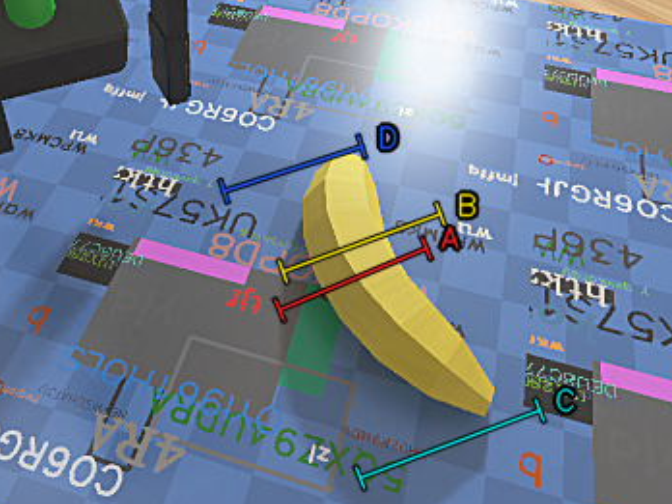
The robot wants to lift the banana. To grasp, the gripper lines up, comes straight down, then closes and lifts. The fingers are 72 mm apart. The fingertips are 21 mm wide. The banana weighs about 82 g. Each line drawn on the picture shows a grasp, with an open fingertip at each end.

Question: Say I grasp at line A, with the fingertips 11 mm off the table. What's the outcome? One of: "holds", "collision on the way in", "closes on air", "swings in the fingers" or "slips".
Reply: holds
